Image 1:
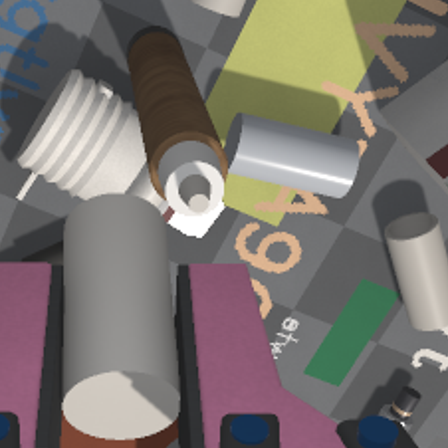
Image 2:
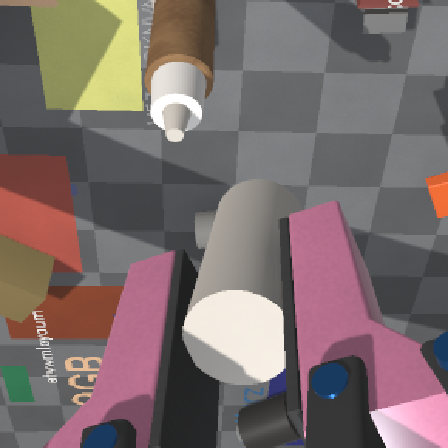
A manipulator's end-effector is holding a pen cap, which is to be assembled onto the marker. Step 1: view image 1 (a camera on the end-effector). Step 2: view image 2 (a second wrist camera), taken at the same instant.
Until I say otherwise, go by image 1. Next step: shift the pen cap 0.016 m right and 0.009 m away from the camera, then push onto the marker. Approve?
Not yet. Swing the pen cap's back end 4 degrees right and 21 degrees towards the camera, pivoting on its leading end. Then make that move, and push it straight on.
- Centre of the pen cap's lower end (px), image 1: x=114, y=229
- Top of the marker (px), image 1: x=198, y=203
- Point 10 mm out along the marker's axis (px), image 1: x=205, y=224
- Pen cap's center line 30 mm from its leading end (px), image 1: x=120, y=372
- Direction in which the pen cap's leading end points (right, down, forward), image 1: [-0.01, -0.76, 0.65]
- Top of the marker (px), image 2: x=174, y=135
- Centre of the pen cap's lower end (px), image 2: x=260, y=217
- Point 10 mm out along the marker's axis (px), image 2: x=172, y=167
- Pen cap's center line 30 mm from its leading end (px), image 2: x=243, y=313
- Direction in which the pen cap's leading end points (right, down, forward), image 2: [0.10, -0.33, 0.94]
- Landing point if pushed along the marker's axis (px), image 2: x=256, y=130
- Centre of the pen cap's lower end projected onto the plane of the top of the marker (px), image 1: x=110, y=177
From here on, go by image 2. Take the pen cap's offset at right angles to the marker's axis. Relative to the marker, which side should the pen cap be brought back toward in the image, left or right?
Left
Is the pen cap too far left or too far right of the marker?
right
